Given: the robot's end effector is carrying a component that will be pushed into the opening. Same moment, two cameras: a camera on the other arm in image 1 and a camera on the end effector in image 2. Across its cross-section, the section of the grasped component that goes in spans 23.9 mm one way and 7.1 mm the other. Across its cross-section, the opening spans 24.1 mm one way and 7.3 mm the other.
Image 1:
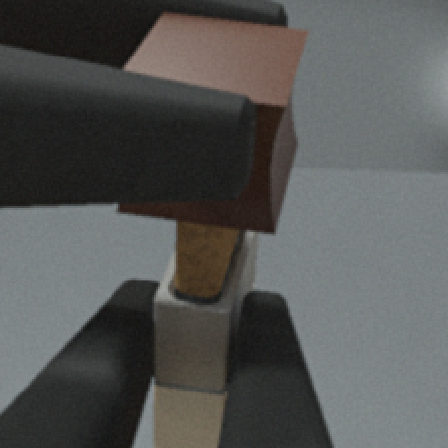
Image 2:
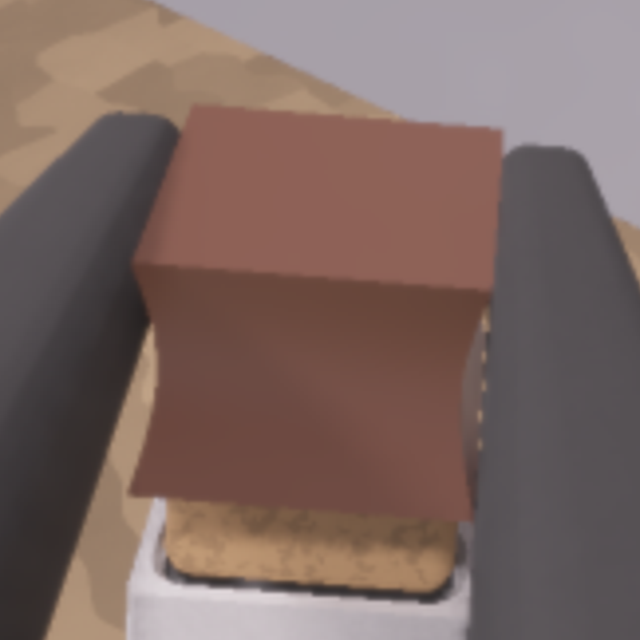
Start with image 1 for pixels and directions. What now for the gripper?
It's lined up and straight, so push it straight in.
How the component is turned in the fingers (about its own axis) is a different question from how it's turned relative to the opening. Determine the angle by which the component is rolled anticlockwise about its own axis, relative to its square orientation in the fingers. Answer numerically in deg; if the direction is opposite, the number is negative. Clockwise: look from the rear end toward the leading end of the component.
0.0
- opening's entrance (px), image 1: (211, 251)
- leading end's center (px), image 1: (211, 250)
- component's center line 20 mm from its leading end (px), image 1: (215, 143)
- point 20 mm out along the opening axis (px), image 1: (215, 144)
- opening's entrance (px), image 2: (311, 553)
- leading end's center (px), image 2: (311, 552)
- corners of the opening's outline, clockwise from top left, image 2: (176, 511), (458, 532), (453, 597), (157, 575)
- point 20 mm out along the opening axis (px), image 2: (323, 351)
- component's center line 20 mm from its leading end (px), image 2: (323, 350)
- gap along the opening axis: 0.1 mm
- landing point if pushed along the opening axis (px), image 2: (311, 553)
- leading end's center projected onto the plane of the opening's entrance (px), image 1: (211, 251)
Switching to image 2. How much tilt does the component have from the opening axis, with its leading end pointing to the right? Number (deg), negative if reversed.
0.0
